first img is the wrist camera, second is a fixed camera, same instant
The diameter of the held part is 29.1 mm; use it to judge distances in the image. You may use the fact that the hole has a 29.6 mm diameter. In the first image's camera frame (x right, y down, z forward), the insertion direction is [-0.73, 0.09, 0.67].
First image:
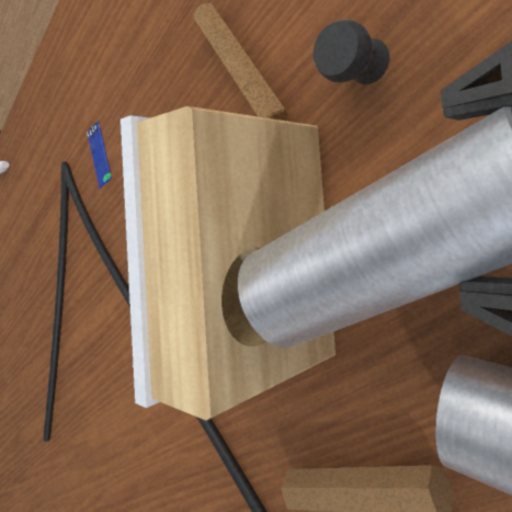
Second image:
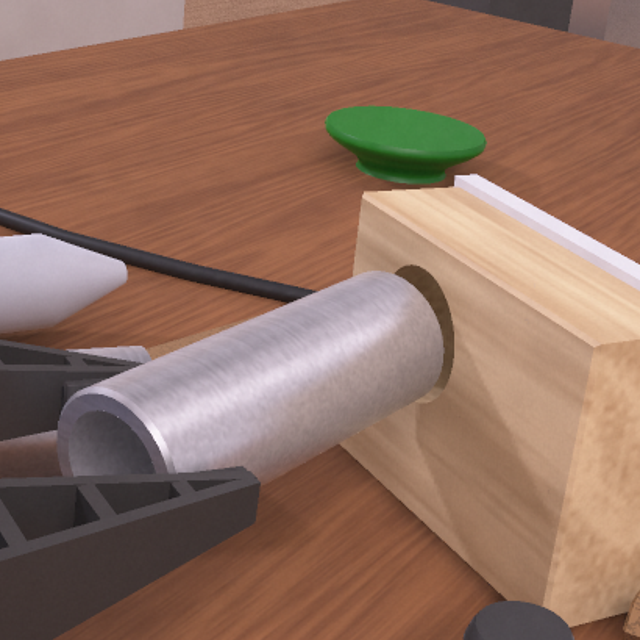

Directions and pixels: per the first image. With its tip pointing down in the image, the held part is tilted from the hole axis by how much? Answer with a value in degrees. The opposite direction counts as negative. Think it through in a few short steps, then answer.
Tip at (275,297)
50 mm back along its center line: (424,225)
If it were straight, that would be at (446,315)
The difference has a component of 87.0 px up in the image
At about 4.46 px/mm, that's 87.0 / 4.46 = 19.5 mm
Its rear end leans asin(19.5 / 50) = 23° that way, so its tip points down in the image
Answer: +23
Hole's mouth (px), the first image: (257,295)
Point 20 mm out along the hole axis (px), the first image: (310,301)
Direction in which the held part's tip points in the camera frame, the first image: [-0.67, 0.47, 0.57]
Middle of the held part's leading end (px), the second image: (386,337)
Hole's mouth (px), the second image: (415,334)
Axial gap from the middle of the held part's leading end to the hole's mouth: 7.4 mm
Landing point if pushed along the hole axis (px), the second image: (416,334)
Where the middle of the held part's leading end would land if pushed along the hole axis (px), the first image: (257,295)

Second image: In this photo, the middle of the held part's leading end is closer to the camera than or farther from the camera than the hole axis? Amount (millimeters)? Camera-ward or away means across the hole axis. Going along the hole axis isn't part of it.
Closer, 0.1 mm
